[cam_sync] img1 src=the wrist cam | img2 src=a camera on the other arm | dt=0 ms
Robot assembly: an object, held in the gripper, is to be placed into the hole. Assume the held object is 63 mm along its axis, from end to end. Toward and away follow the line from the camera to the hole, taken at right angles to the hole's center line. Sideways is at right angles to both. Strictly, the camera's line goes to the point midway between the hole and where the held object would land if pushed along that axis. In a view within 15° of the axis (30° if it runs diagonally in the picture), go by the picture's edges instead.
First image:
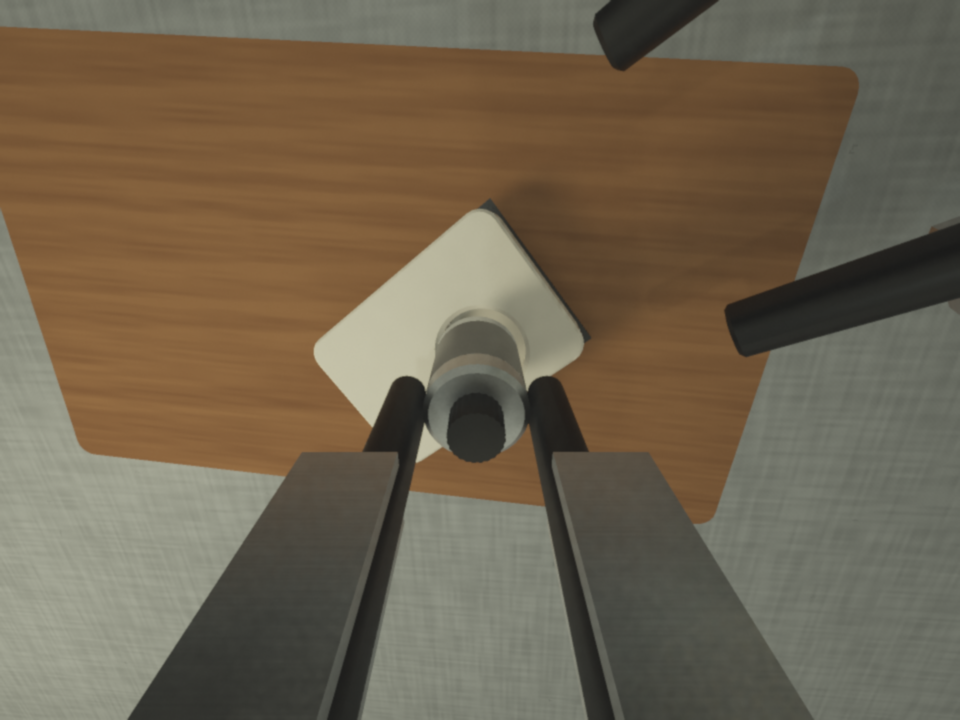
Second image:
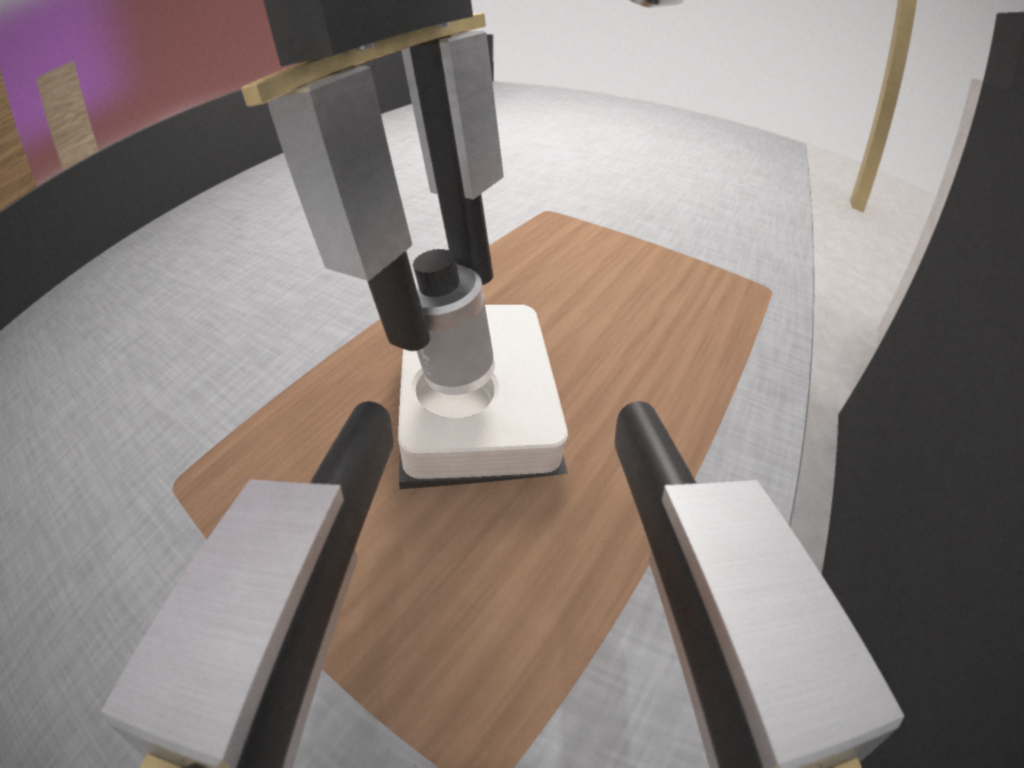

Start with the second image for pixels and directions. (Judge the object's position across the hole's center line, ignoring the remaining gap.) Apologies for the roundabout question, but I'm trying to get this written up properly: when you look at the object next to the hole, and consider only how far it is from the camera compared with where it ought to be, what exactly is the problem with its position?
It's too close to the camera
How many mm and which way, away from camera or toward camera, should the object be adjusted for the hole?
1.4 mm away from the camera.
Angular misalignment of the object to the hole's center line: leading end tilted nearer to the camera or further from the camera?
Further
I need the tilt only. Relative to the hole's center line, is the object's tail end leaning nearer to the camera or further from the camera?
Nearer
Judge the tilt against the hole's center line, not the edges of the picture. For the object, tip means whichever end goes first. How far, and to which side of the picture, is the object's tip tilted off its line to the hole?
10° to the right
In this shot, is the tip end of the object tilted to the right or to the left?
It's tilted to the right.
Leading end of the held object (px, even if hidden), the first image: [477, 353]
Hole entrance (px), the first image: [481, 352]
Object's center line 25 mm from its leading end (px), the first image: [477, 379]
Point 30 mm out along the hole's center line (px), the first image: [470, 373]
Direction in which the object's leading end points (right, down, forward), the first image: [0.00, -0.40, 0.92]
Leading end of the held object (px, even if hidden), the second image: [460, 370]
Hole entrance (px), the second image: [455, 385]
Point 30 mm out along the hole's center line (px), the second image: [455, 338]
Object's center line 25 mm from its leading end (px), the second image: [450, 331]
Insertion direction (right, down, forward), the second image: [-0.07, 0.72, 0.70]
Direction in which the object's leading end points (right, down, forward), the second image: [0.10, 0.67, 0.73]
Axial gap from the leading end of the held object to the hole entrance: 11.1 mm
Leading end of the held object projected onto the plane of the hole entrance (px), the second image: [460, 387]
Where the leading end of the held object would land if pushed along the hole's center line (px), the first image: [481, 346]
